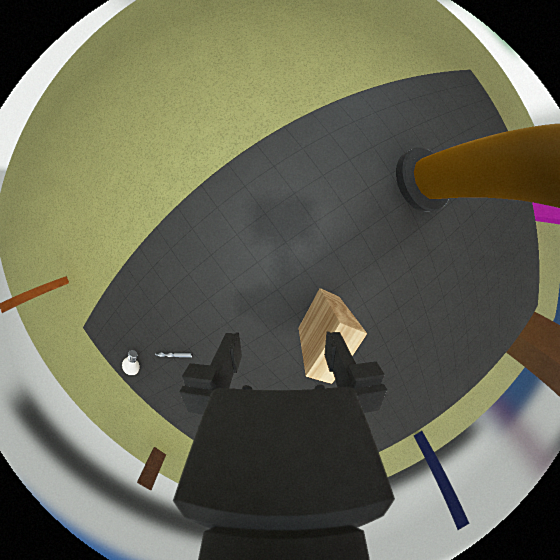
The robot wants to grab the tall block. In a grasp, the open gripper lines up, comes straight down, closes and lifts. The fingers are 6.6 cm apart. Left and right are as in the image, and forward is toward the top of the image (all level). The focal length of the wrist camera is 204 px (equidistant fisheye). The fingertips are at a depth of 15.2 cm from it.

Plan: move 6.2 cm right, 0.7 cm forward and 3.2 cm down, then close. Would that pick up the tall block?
Yes

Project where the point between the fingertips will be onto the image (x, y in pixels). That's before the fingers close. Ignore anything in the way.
(349, 317)

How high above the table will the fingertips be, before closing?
7.6 cm
